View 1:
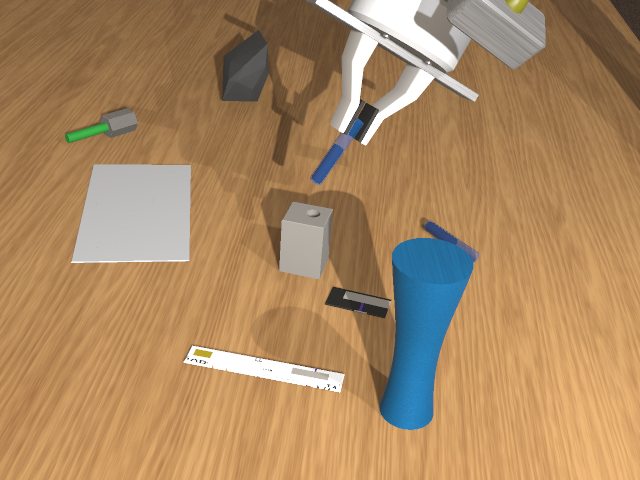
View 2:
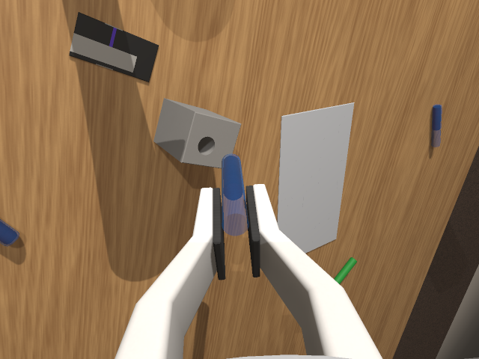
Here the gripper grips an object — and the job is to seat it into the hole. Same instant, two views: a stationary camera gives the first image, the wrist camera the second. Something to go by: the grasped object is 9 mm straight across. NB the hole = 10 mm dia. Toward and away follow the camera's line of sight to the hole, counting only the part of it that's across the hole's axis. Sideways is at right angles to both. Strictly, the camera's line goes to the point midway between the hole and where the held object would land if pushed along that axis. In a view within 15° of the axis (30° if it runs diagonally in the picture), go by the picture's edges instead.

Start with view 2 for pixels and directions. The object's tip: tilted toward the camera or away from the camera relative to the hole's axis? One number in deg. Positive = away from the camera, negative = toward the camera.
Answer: +23
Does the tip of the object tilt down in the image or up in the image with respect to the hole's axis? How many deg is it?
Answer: 20° up
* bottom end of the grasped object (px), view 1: (315, 181)
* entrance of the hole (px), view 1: (313, 213)
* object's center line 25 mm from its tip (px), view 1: (335, 151)
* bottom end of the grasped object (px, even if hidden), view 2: (231, 161)
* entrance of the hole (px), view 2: (206, 145)
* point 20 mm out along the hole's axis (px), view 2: (225, 157)
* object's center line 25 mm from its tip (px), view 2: (232, 187)
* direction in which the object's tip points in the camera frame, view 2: [-0.05, -0.46, 0.89]
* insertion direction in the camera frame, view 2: [-0.54, -0.35, 0.77]
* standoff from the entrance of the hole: 24.7 mm
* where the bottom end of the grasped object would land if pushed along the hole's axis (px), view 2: (206, 147)
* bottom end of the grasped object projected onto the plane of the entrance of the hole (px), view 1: (312, 212)
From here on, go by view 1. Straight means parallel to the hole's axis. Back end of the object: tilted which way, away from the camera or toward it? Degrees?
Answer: Away from the camera, 8°
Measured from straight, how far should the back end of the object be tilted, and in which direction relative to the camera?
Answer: 8°, toward the camera
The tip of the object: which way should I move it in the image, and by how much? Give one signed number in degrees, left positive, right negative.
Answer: -29°
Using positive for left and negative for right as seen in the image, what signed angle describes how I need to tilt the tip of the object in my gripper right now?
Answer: -29°
